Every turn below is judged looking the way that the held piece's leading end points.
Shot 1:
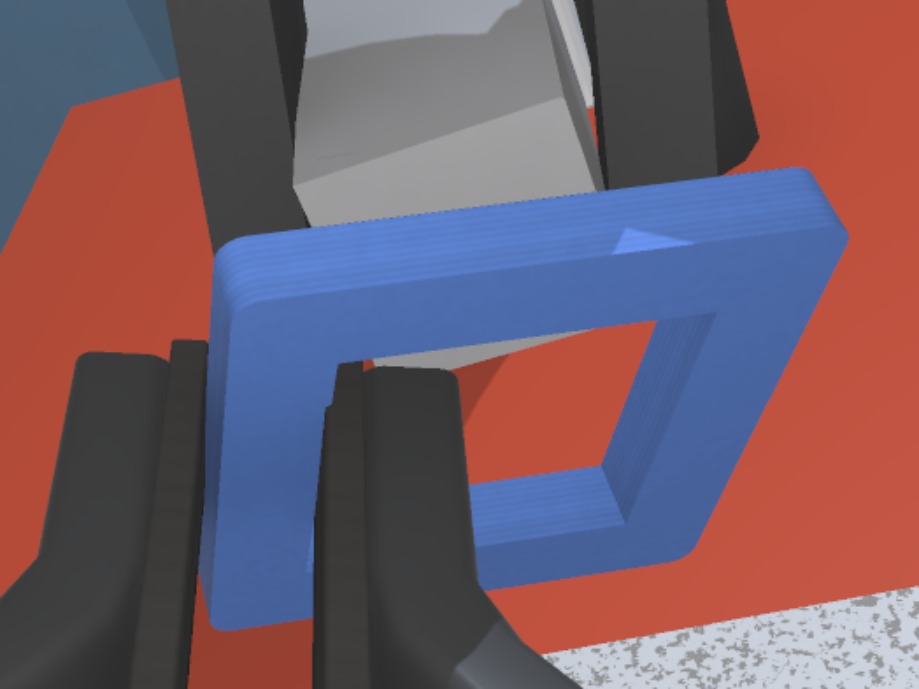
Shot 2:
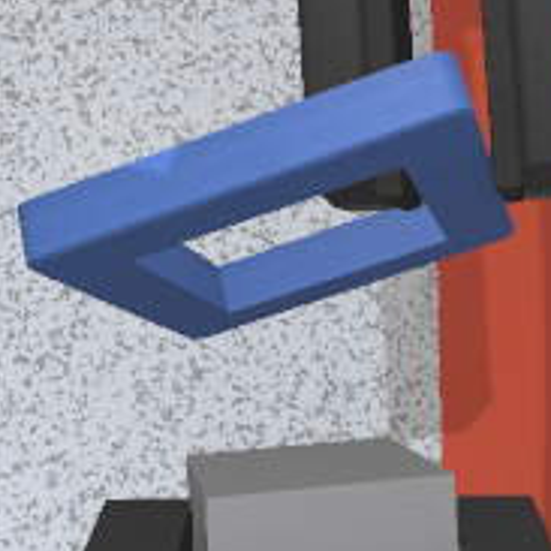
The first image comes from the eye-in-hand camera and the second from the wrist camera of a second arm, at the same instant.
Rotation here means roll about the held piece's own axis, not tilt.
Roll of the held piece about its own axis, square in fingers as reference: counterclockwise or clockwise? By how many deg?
clockwise, 2°
